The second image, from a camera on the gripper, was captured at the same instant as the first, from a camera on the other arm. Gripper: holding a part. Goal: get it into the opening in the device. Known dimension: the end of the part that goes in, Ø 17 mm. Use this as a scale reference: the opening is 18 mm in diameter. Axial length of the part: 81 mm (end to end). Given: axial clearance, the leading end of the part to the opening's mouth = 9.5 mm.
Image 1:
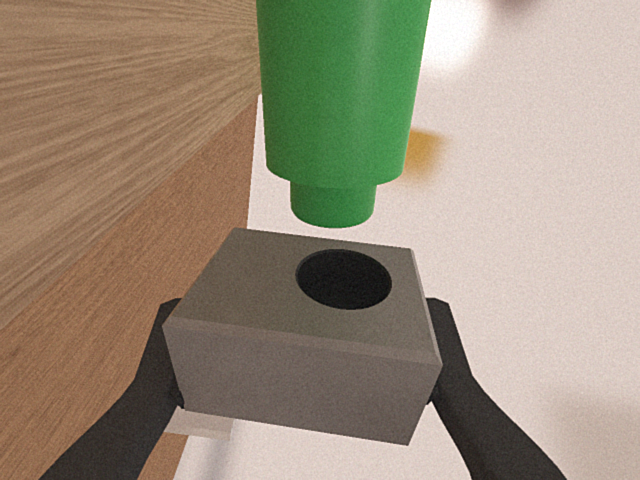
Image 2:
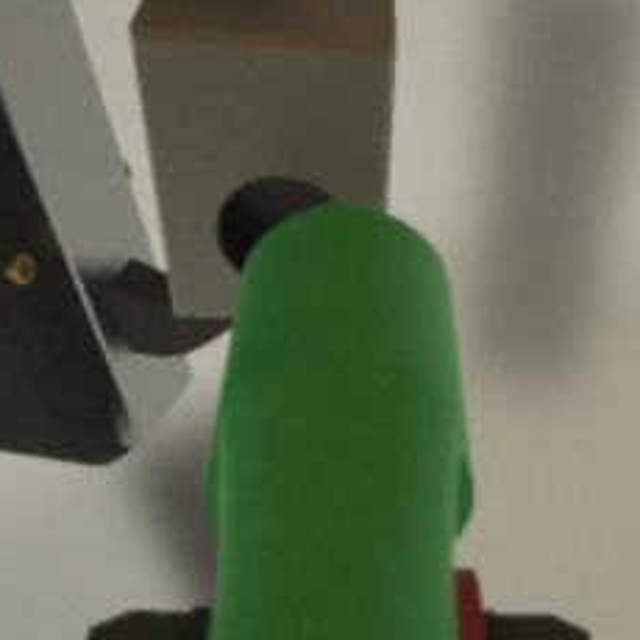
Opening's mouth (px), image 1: [343, 275]
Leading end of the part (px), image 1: [331, 209]
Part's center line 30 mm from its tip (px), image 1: [340, 35]
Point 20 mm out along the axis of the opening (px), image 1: [357, 178]
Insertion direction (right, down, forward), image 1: [-0.07, 0.85, 0.52]
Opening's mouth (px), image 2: [283, 236]
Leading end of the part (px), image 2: [348, 255]
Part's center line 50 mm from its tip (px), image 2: [338, 563]
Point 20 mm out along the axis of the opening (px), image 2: [272, 328]
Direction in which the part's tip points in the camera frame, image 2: [-0.04, -0.68, 0.73]
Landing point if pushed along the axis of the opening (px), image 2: [349, 215]
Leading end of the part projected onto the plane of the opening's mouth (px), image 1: [328, 248]
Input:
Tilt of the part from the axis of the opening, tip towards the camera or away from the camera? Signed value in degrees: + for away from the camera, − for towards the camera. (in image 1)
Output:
-0.2
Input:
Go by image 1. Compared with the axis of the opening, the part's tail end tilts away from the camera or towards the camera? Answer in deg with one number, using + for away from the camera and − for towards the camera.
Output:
0.2
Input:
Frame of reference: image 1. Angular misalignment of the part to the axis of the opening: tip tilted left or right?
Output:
Right
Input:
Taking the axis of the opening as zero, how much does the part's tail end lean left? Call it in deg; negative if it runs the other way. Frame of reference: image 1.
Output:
2.5
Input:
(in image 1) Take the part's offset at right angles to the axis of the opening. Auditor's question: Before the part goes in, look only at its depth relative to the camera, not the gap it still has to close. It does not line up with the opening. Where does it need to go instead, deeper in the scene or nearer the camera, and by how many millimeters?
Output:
Nearer the camera, 9.1 mm
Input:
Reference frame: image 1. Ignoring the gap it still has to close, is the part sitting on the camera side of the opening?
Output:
No
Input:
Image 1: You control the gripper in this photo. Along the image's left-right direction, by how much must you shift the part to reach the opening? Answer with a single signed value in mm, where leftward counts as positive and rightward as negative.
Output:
-3.9 mm
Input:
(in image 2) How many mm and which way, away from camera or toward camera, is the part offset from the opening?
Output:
4.6 mm toward the camera.
